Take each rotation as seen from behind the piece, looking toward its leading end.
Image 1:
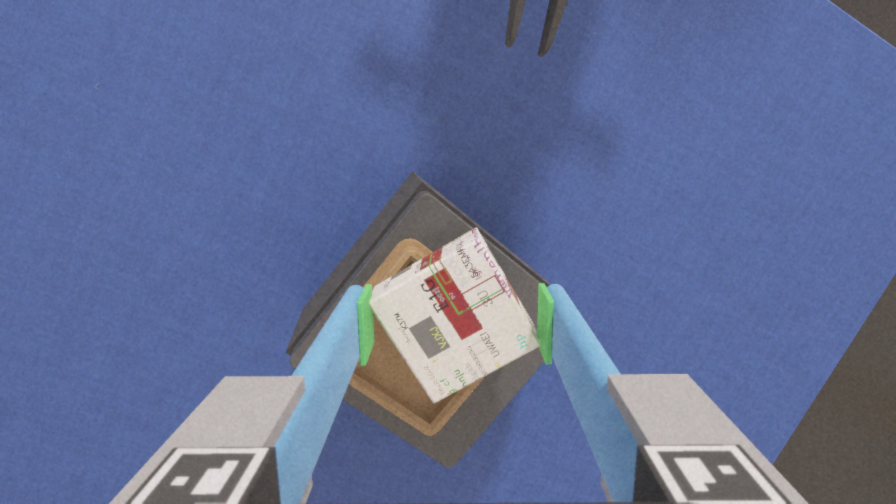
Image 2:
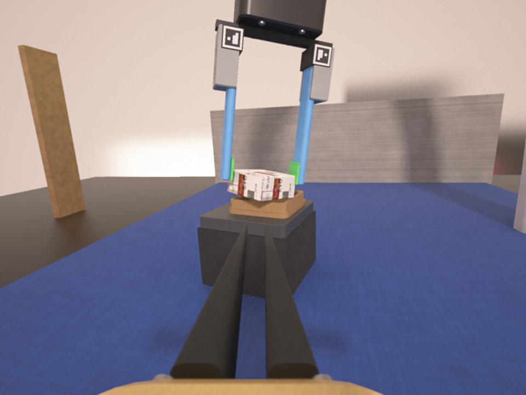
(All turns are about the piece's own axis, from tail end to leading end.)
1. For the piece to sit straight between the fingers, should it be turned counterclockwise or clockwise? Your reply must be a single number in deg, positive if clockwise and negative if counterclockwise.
30.3
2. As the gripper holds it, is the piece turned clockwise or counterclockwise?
Counterclockwise
